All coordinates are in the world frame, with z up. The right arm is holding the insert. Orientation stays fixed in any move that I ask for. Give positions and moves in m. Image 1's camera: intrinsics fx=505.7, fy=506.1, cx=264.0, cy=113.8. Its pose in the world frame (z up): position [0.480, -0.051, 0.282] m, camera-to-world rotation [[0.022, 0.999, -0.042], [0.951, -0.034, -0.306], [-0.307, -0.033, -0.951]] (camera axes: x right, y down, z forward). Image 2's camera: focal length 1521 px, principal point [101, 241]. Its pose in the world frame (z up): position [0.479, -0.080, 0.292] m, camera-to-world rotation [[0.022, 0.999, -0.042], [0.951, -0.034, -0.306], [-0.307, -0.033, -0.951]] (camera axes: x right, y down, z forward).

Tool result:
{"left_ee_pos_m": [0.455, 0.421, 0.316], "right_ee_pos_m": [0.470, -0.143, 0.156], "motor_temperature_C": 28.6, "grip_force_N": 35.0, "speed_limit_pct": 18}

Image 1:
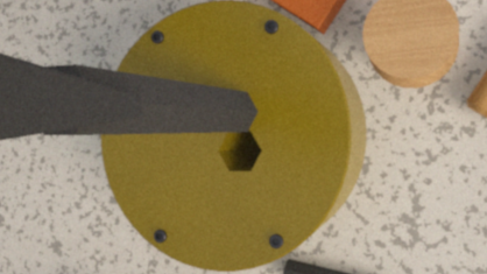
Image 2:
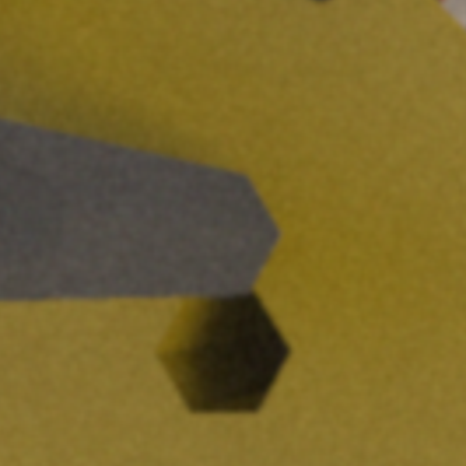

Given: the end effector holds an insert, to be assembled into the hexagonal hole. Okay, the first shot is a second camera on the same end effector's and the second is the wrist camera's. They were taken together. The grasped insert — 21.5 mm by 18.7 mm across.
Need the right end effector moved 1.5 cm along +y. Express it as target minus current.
[0.000, 0.015, 0.000]

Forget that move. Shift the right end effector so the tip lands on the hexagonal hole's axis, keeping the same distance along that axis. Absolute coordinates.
[0.488, -0.142, 0.156]

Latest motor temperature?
28.6 C
